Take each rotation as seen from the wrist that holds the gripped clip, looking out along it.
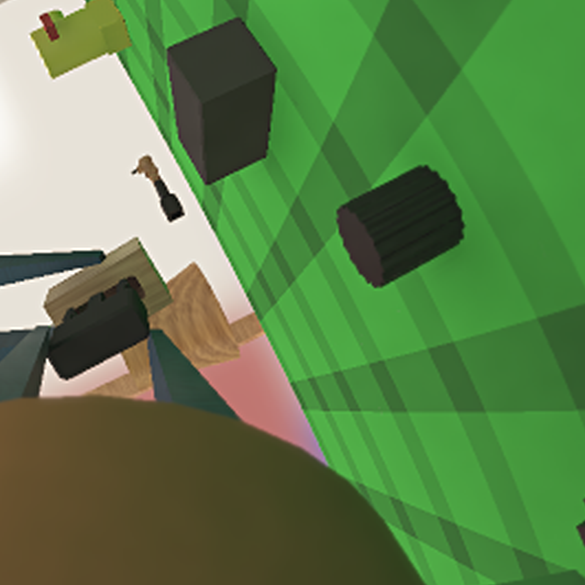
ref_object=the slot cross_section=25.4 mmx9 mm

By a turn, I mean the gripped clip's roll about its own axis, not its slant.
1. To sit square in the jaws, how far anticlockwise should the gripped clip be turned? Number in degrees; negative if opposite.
-32
